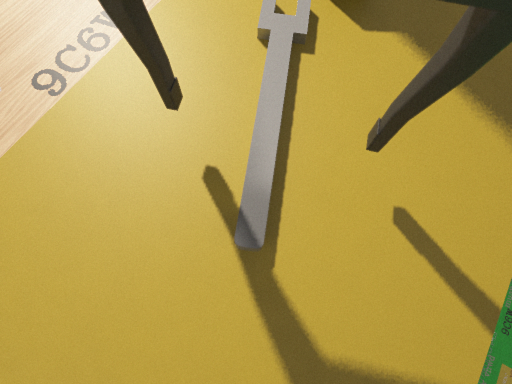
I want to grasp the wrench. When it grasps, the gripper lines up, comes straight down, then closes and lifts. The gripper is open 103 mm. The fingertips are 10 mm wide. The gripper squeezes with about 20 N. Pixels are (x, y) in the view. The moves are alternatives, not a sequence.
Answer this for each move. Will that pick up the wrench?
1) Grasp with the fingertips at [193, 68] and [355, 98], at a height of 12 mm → No.
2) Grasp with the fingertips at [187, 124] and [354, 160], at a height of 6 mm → Yes.
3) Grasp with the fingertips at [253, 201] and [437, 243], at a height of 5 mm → No.
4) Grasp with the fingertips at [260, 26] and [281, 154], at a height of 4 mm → No.
